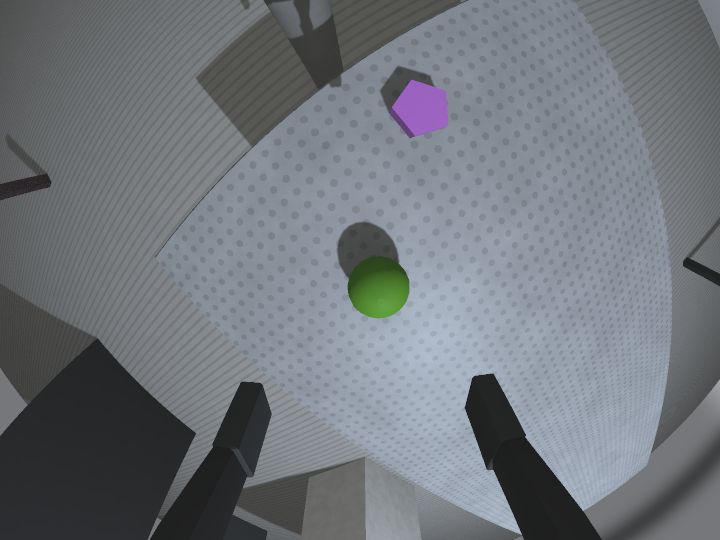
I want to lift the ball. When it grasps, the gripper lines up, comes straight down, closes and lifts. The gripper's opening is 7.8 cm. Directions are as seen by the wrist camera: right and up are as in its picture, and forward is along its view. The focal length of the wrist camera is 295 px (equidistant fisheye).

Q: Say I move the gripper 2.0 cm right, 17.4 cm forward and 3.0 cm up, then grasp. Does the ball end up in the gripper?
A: Yes.
